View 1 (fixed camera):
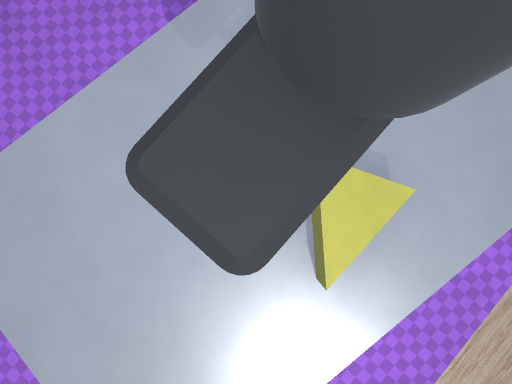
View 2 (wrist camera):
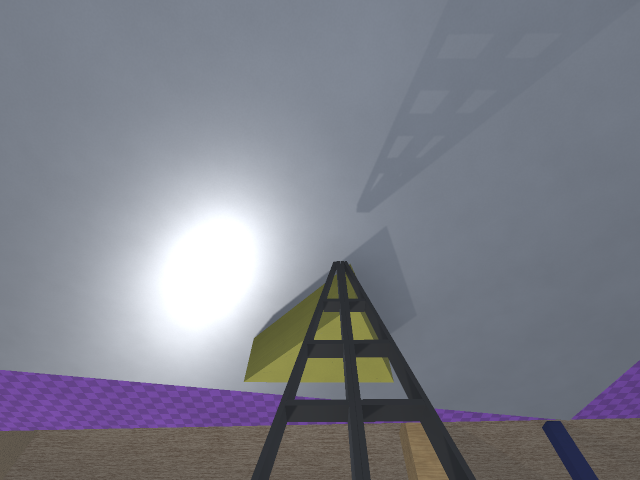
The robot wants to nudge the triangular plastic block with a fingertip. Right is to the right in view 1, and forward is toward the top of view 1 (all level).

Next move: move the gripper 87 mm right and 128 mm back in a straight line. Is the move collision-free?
No.
